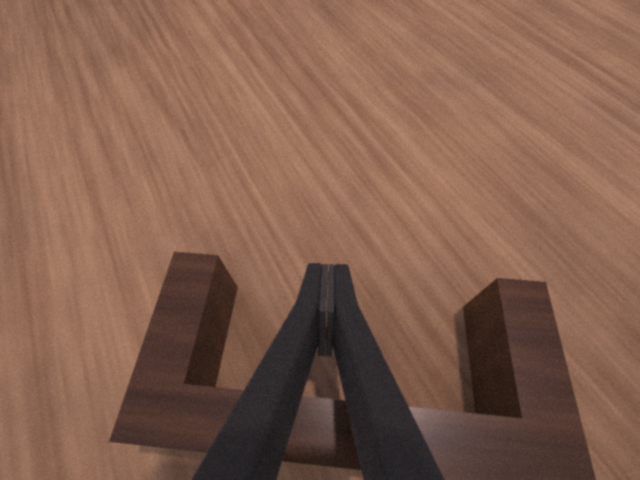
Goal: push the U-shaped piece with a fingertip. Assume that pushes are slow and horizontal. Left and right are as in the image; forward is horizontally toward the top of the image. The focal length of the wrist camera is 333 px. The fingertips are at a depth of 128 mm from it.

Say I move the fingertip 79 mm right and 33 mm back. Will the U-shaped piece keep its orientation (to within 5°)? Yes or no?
No

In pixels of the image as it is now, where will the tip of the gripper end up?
[564, 376]

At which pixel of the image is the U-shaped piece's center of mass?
[345, 392]

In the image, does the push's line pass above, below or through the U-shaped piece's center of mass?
Above it
